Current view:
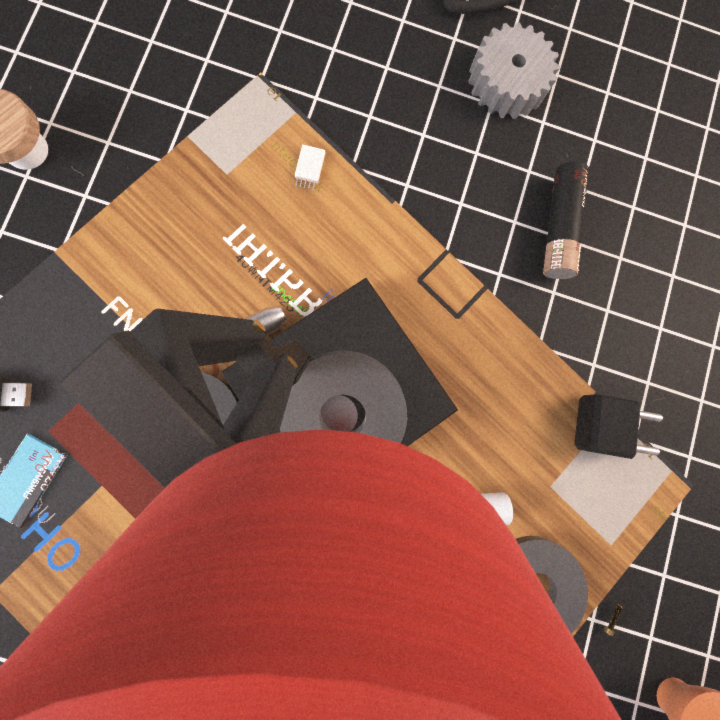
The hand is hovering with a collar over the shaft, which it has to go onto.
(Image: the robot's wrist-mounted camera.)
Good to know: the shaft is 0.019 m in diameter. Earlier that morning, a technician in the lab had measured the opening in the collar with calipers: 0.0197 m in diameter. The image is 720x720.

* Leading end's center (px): (343, 411)
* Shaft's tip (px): (336, 415)
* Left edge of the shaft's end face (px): (315, 415)
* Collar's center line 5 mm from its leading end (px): (342, 415)
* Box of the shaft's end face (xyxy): [315, 394, 357, 436]
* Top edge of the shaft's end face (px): (336, 394)
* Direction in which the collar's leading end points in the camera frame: [0.00, -0.20, 0.98]

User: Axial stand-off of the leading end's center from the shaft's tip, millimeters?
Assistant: Hard to tell when looking along the axis: about 2 to 23 mm. A side view would help.
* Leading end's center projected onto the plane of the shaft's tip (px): (342, 411)

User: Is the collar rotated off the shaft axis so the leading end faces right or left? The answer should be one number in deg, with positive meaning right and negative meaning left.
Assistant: 4

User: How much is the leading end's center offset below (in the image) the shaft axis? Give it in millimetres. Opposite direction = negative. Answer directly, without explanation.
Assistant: -2.1

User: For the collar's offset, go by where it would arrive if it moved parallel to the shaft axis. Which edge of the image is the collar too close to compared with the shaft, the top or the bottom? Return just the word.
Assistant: top

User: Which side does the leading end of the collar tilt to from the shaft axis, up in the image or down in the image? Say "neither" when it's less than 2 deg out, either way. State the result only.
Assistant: Up

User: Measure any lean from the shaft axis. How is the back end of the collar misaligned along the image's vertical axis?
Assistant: Tilted down
